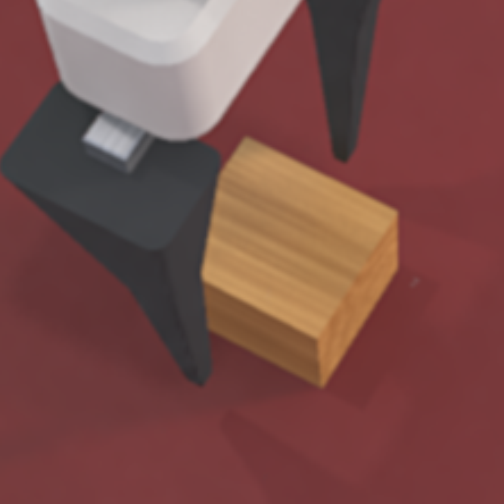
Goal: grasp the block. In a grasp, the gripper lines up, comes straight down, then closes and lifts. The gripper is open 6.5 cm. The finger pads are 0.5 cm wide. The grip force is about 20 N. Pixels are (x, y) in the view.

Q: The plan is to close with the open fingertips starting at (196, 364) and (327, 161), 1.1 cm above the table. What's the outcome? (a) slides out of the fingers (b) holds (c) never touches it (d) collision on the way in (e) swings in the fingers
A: b
